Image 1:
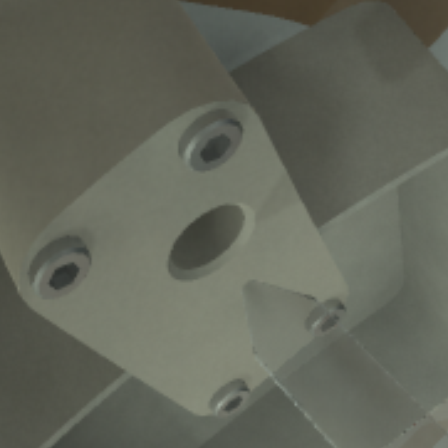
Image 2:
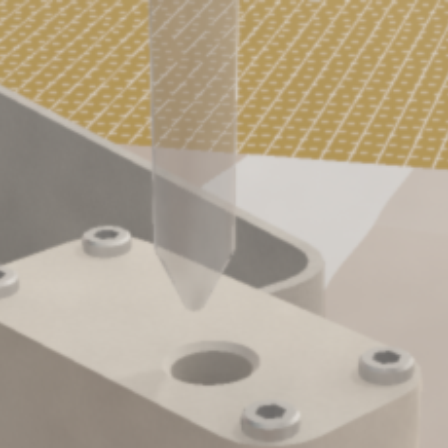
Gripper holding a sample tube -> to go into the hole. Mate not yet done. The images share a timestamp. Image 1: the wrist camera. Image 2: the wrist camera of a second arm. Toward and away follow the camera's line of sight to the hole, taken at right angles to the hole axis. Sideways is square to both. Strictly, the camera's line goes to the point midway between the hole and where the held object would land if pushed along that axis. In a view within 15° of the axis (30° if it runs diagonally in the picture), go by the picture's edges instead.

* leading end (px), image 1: (250,288)
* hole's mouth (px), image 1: (211,242)
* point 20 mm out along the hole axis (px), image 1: (297,367)
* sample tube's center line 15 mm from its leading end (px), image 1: (320,366)
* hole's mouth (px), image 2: (211,362)
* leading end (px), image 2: (194,305)
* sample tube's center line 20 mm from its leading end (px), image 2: (194,160)
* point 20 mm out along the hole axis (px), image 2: (205,208)
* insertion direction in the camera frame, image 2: [0.00, 0.83, 0.55]
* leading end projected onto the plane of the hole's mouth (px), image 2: (196,359)
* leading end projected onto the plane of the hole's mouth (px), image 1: (221,245)
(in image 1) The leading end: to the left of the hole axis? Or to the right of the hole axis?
right
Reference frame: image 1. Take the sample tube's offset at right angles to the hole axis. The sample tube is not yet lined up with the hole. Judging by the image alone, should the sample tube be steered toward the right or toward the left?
Toward the left
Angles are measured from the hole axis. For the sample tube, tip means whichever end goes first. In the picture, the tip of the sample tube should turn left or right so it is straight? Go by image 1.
right
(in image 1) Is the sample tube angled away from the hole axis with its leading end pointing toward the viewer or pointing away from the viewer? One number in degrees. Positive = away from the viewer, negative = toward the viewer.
10
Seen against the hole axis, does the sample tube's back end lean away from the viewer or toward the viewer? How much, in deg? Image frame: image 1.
10 degrees toward
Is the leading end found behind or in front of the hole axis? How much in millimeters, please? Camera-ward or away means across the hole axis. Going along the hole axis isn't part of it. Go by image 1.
1.9 mm behind
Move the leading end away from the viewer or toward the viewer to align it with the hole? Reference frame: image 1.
toward
